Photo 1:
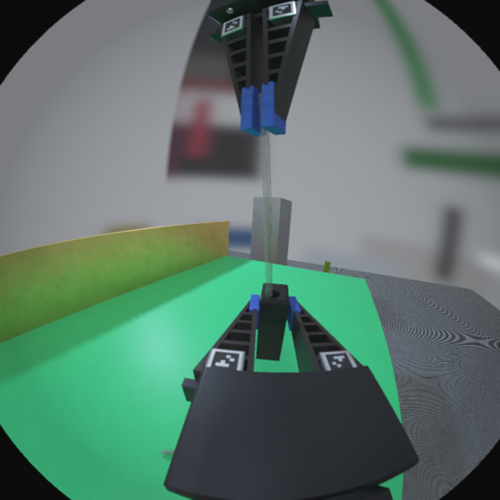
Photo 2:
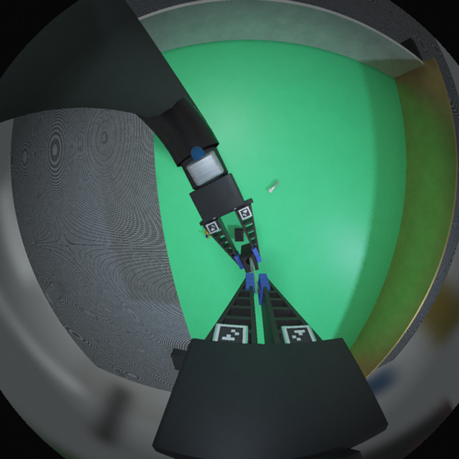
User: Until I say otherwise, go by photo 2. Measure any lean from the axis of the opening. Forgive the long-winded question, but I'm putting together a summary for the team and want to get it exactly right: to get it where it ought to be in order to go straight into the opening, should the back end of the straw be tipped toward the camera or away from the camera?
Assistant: Away
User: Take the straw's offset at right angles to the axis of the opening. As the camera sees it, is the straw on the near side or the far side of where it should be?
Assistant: the near side
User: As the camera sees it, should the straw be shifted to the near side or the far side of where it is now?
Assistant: the far side
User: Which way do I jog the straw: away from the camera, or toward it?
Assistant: away
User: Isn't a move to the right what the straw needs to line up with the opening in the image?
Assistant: No
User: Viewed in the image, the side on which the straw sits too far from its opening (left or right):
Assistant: Right
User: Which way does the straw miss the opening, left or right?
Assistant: right
